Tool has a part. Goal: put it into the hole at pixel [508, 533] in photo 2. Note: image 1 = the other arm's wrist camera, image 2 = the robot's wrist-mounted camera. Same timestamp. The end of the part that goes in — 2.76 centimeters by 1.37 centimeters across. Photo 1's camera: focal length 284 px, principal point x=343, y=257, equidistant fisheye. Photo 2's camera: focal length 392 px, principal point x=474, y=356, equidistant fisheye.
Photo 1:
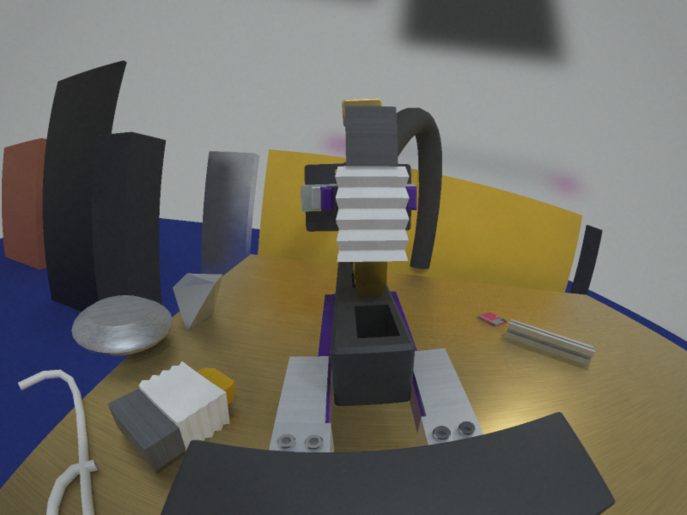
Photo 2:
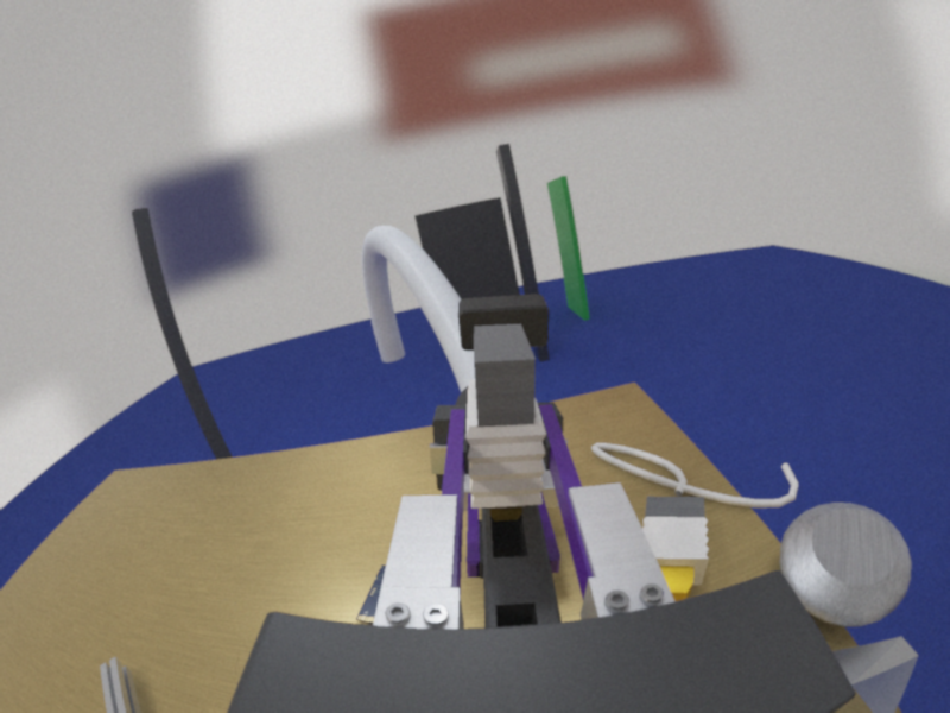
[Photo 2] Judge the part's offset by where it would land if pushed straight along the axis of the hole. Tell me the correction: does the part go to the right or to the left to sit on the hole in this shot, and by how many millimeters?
To the right, 2.0 millimeters
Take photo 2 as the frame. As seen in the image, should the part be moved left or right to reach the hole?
Right
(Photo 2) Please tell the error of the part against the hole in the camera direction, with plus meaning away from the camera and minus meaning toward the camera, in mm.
+18.0 mm
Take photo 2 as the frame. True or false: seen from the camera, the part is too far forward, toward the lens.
False
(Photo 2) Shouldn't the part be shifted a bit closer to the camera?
Yes
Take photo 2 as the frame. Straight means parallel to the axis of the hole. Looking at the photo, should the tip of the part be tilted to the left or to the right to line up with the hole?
To the left.
